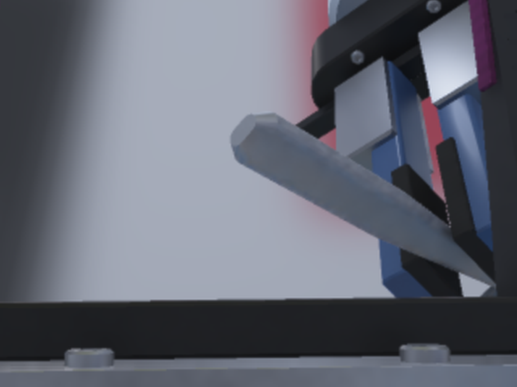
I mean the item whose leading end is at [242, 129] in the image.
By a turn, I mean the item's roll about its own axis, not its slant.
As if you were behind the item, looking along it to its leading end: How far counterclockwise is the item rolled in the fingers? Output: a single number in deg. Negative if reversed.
-18
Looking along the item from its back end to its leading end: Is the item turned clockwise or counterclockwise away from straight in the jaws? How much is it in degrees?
18° clockwise
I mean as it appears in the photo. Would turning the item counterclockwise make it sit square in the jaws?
no
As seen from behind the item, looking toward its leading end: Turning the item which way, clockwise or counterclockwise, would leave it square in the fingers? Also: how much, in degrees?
18° counterclockwise
